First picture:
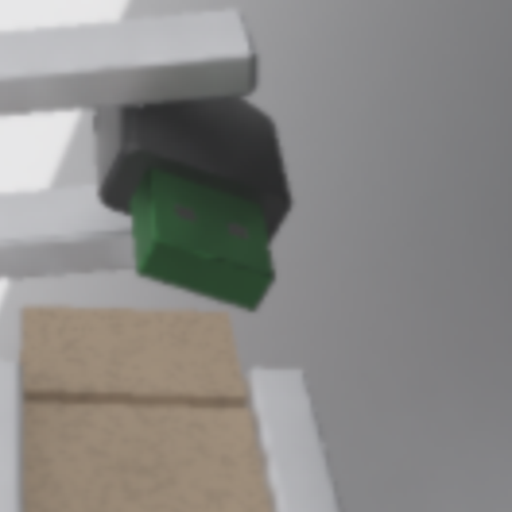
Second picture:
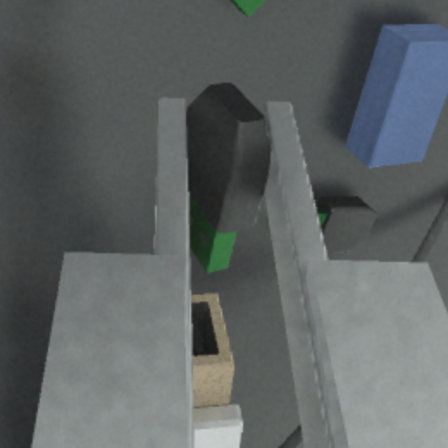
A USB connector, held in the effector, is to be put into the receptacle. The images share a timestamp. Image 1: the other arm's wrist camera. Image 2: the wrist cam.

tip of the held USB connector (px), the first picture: (206, 277)
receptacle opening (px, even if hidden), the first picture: (121, 354)
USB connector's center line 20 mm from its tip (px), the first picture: (189, 158)
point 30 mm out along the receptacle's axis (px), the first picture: (105, 191)
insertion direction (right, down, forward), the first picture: [0.00, 0.56, -0.83]
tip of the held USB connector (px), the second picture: (201, 249)
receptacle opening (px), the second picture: (200, 327)
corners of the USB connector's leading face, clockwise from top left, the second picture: (176, 230), (197, 225), (228, 268), (206, 274)
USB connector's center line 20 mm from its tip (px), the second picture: (221, 164)
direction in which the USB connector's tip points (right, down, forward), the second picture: [-0.14, 0.82, 0.55]
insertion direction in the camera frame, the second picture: [-0.04, 0.82, 0.56]
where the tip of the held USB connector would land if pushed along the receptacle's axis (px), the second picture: (198, 294)
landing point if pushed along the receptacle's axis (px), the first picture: (220, 348)
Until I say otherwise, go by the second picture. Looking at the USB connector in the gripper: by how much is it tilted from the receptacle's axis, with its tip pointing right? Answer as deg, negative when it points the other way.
-6.0
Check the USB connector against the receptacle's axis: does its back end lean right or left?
right
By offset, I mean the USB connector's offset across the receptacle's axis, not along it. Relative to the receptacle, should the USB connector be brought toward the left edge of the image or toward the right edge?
It should be brought toward the right edge.
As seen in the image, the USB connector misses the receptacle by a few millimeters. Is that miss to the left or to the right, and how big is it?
To the left, 1 mm
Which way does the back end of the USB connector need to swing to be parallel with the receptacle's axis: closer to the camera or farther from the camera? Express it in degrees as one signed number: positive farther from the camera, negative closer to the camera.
-1.5
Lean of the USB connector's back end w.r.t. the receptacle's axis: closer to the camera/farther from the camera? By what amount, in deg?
1.5° farther
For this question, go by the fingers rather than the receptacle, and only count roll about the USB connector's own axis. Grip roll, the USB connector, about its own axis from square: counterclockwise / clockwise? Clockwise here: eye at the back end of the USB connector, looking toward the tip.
counterclockwise
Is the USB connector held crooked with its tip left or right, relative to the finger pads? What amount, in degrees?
6.1° left
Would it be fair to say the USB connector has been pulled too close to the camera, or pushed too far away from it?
pushed
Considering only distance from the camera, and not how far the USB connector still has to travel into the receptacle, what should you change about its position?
Move it closer to the camera
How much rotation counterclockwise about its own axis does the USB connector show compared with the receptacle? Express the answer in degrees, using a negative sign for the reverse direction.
+18.9
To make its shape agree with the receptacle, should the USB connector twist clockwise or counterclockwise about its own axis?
clockwise
